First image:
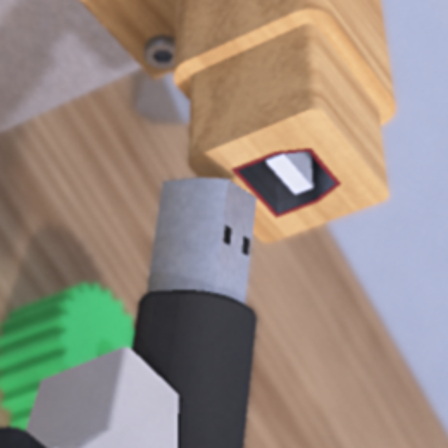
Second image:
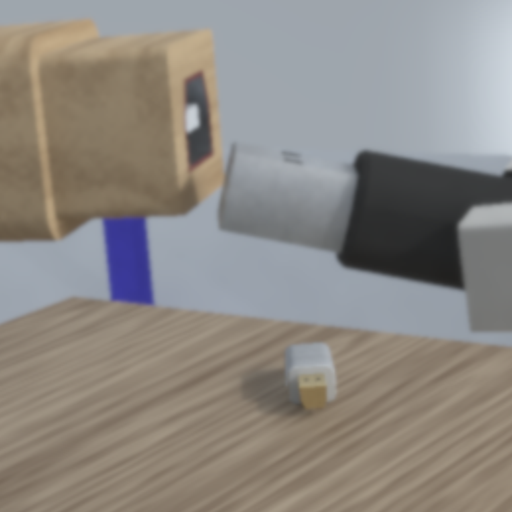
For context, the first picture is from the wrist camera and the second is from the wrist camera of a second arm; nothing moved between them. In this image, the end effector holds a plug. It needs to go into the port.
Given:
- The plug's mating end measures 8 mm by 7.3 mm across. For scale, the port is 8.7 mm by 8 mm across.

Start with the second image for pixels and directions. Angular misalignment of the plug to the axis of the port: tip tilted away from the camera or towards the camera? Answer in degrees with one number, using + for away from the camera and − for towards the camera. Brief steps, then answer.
If it were straight, the plug would be seen about 75° from end-on
It's seen about 93° from end-on
Its rear end leans 93 - 75 = 18° away from the camera, so its tip points towards the camera
Answer: -18
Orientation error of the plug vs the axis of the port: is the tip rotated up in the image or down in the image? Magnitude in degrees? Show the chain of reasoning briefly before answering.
Tip at [225, 183]
20 mm back along its center line: [431, 223]
If it were straight, that would be at [437, 174]
The difference has a component of 50.7 px down in the image
At about 10.75 px/mm, that's 50.7 / 10.75 = 4.7 mm
Its rear end leans asin(4.7 / 20) = 14° that way, so its tip points up in the image
Answer: up, 14 degrees
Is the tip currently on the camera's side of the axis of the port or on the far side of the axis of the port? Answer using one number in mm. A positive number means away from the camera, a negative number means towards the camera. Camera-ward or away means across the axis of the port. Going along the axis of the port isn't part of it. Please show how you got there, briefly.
The second image: tip at [225, 183], port at [197, 119]
The first image: tip at [213, 189], port at [289, 180]
Let g be the gap along the axis, d the offset away from the second image's camera, and s the offset downward in the second image
s ≈ 6.3 mm
In the second image it looks 2.4 mm out along the axis: 0.96 g + 0.27 d - 0.01 s = 2.4
In the first image it looks 0.7 mm out along the axis: 0.76 g + 0.61 d + 0.2 s = 0.7
Solving: g = 4.3 mm, d = -6.3 mm
Answer: -6.3
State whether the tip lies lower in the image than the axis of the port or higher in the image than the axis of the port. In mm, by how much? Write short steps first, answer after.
Tip at [225, 183], port at [197, 119]
Gap along the axis ≈ 4.2 mm
Pushed straight in, it lands at [183, 185]
Its miss has a component of 65.1 px down in the image
Scale that way ≈ 10.26 px/mm
Offset = 65.1 / 10.26 = 6.3 mm
Answer: lower, 6.3 mm
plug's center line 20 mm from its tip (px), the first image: [188, 385]
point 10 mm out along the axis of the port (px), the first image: [293, 255]
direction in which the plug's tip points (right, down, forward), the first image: [0.13, -0.90, 0.42]
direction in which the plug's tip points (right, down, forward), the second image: [-0.98, -0.19, 0.01]
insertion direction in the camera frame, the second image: [-0.94, 0.01, 0.33]
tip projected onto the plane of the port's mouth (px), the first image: [213, 159]
